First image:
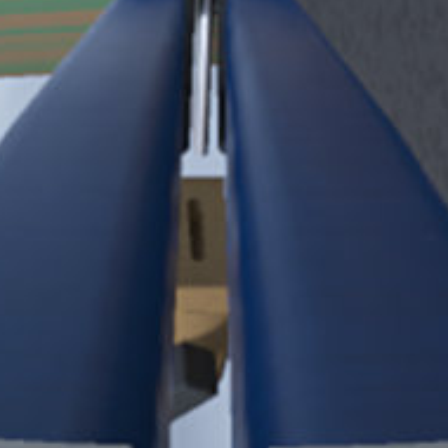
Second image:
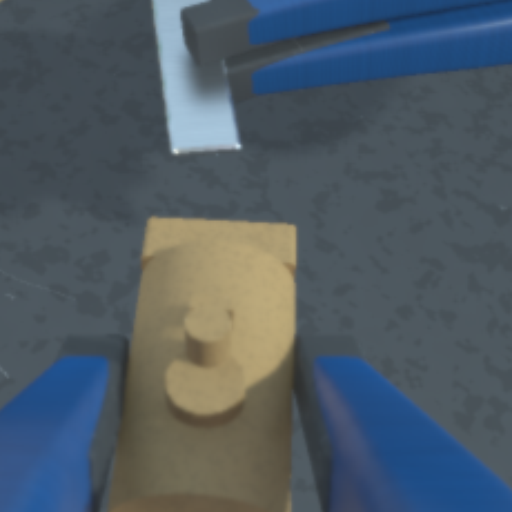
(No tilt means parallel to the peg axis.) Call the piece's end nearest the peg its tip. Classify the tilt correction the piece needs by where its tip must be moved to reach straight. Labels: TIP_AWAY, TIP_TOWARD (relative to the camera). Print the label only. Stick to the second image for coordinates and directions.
TIP_TOWARD

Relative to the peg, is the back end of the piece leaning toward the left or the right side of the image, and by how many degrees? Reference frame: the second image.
Toward the left side, 9.9 degrees

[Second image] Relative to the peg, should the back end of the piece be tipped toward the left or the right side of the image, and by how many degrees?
Toward the right side, 9.9 degrees

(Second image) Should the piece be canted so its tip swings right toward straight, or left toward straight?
Left
